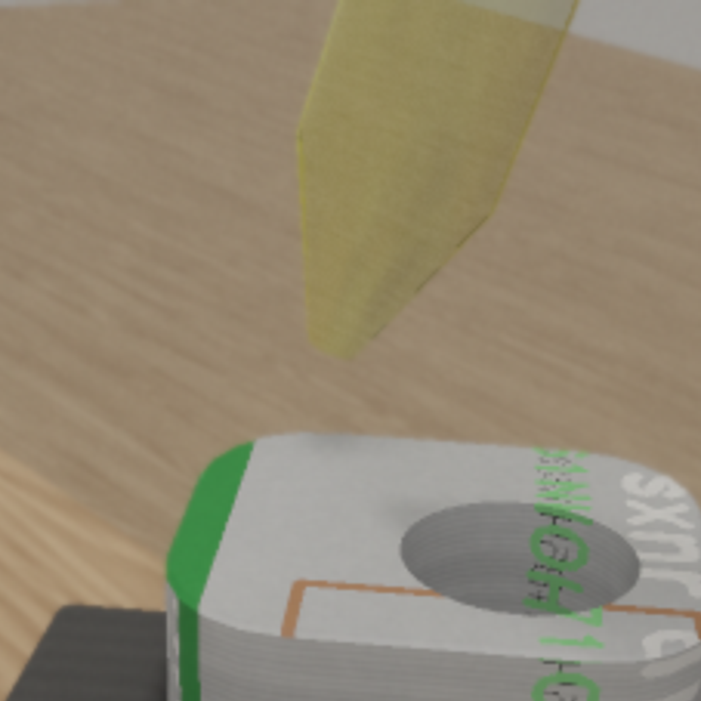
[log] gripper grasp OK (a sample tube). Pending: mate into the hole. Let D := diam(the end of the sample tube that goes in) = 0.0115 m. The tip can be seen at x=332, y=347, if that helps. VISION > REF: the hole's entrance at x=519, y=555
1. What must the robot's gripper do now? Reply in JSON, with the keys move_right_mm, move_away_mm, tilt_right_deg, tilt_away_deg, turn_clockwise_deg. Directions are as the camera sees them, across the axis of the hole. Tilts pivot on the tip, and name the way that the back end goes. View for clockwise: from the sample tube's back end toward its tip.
{"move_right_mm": 11.5, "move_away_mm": -8.8, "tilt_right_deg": -18, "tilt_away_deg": -3, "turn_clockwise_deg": 0}
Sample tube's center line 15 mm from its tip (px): x=428, y=83
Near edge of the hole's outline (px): x=522, y=615
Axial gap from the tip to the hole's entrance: 7.9 mm
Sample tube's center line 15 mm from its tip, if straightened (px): x=342, y=67
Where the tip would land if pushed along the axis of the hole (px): x=327, y=474
